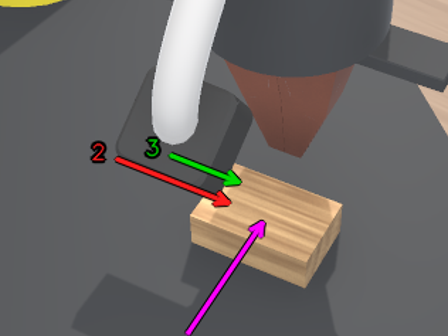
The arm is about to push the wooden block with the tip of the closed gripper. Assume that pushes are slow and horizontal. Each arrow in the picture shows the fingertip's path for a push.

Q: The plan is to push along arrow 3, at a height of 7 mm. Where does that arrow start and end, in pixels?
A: From (171, 155) to (238, 182)

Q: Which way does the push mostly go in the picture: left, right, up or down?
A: right

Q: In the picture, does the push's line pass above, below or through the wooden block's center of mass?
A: Above it

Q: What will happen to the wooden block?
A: It slides, and turns clockwise by about 10° (seen from above).
